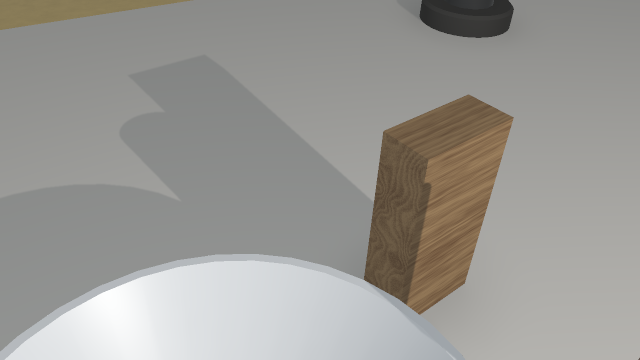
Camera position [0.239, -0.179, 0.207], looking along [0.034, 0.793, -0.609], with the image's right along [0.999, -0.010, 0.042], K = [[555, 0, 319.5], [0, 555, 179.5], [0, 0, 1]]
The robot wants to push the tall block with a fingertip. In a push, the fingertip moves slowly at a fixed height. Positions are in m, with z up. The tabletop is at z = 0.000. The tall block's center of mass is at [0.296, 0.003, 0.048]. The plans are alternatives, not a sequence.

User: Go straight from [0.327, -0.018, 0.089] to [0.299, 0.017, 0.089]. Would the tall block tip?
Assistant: Yes.

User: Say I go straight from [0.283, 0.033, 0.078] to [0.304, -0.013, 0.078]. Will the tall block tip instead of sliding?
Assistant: Yes
